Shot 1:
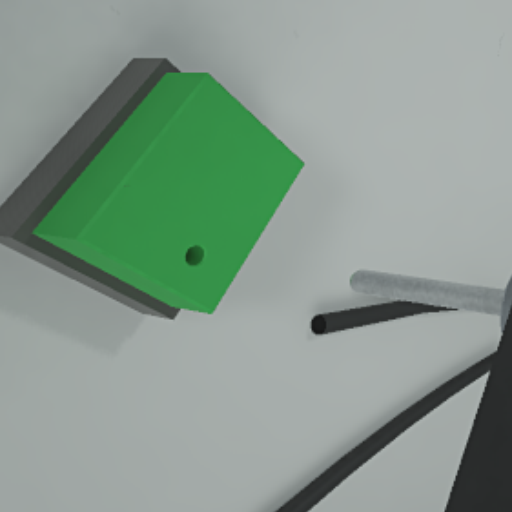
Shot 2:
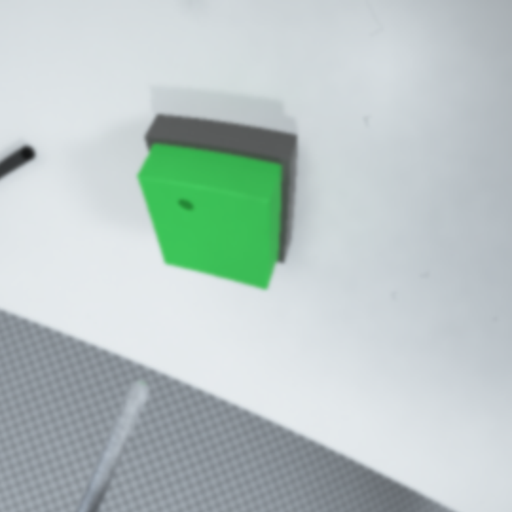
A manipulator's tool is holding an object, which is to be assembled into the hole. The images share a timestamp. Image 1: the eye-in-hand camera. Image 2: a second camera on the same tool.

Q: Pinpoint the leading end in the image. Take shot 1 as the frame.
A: [353, 279]
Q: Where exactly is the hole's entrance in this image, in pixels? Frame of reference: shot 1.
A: [196, 255]
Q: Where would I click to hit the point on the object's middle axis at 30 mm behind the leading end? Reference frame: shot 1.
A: [501, 302]
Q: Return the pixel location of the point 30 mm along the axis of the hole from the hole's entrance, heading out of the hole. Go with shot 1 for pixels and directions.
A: [299, 271]
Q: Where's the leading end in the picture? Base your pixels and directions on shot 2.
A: [143, 382]
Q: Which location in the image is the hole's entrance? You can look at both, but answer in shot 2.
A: [185, 205]
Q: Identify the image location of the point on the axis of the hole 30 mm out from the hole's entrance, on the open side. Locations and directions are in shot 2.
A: [145, 296]
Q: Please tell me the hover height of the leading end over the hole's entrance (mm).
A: 52 mm
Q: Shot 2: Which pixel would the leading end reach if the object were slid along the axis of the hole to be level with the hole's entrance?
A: [217, 203]
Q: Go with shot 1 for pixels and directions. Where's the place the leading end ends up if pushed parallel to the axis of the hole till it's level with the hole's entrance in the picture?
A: [153, 249]
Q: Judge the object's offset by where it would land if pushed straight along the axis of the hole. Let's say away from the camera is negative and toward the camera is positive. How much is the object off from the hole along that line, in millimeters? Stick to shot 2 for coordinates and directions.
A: +6 mm
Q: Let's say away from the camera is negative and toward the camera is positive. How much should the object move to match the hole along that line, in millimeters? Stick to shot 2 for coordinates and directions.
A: -6 mm
